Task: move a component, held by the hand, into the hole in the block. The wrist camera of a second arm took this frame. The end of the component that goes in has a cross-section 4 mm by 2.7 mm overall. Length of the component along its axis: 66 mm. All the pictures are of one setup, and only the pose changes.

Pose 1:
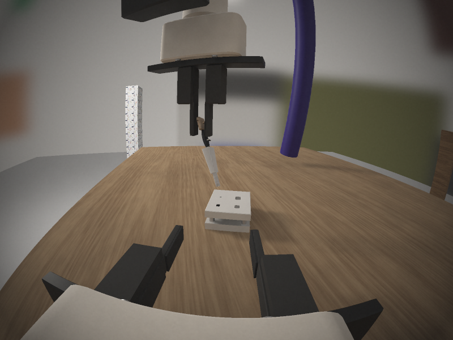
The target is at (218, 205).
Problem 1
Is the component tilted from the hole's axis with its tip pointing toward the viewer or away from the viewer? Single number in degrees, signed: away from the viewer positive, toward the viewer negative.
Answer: -24
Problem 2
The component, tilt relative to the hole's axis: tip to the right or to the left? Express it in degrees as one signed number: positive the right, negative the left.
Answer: 17
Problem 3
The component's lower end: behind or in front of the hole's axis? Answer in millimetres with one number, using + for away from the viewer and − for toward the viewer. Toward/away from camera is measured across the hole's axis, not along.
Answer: -1.6
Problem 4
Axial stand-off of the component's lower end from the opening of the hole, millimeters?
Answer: 19.4 mm

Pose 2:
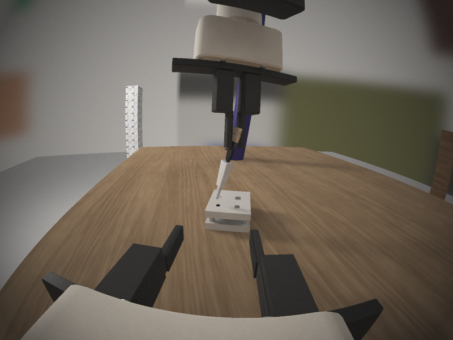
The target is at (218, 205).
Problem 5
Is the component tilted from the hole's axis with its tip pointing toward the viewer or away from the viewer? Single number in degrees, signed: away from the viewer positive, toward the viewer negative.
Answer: 1
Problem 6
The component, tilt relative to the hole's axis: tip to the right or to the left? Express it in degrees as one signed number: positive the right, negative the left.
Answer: -14
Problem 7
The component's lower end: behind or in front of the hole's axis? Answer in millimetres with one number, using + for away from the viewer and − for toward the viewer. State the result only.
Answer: 1.4
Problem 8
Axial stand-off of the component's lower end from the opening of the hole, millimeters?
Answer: 6.7 mm

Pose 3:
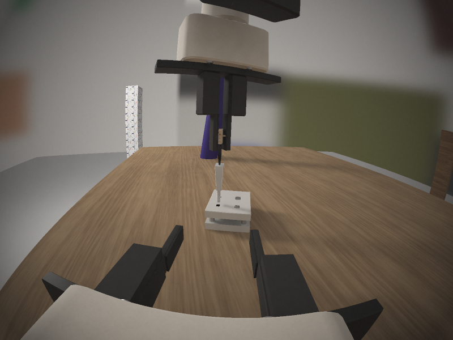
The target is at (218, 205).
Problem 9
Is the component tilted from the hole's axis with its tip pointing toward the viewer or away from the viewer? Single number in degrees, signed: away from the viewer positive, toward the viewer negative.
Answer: 0
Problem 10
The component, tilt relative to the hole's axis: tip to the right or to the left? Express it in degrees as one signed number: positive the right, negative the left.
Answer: 0
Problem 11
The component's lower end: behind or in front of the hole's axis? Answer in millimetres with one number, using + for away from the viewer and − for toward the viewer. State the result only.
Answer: 2.4
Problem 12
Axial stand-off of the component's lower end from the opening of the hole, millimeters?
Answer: 2.7 mm

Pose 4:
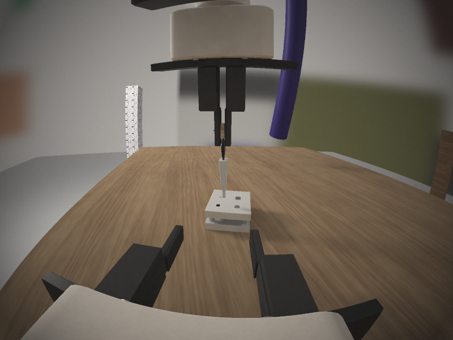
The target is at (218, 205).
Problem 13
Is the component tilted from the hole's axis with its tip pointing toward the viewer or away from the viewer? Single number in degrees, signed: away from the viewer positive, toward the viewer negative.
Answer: 2
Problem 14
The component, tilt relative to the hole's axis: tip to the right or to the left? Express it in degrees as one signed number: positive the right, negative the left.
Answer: 2
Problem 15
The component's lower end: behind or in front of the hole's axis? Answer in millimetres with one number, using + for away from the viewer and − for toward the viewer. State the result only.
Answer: 1.6
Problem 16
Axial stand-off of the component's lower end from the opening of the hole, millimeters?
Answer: 7.8 mm

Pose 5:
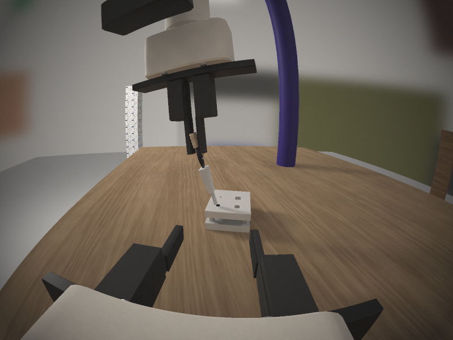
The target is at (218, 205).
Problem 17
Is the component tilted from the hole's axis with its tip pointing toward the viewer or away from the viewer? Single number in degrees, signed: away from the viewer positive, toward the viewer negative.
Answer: -1
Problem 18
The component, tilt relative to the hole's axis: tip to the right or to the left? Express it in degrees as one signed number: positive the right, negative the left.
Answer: 18
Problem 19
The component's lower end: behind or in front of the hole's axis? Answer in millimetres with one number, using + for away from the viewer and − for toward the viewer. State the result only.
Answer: -2.2
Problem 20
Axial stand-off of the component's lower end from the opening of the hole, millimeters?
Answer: 2.4 mm

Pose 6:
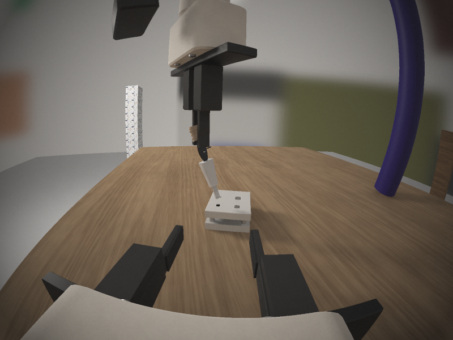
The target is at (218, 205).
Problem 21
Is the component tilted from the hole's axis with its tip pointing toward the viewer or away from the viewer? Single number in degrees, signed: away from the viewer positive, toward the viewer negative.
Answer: 0
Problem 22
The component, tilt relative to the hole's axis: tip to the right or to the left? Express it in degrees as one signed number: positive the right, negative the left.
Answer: 18
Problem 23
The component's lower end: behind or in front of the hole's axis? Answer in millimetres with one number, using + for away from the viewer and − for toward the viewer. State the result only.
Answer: -2.9
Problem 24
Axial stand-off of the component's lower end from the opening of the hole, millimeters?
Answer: 8.8 mm

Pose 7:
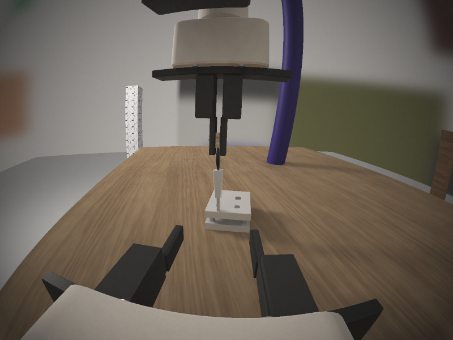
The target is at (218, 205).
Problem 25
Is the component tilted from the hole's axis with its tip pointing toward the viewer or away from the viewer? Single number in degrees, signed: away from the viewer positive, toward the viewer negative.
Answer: -6
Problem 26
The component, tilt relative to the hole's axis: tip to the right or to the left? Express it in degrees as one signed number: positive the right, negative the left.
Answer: 2
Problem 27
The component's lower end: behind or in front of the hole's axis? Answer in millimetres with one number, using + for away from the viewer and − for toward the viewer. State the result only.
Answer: -10.6
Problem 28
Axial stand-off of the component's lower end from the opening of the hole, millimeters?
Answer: 0.4 mm

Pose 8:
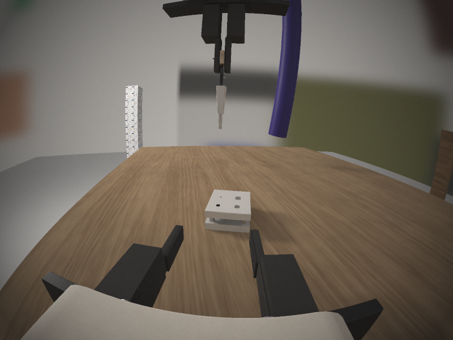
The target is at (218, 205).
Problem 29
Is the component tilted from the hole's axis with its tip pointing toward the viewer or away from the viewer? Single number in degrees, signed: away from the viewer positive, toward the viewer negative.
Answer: 0
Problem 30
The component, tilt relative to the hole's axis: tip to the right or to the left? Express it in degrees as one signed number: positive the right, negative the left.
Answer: 0
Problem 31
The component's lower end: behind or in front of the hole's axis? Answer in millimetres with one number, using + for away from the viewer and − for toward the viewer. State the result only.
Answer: 0.0
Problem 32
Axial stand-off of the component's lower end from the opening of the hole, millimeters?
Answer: 69.3 mm
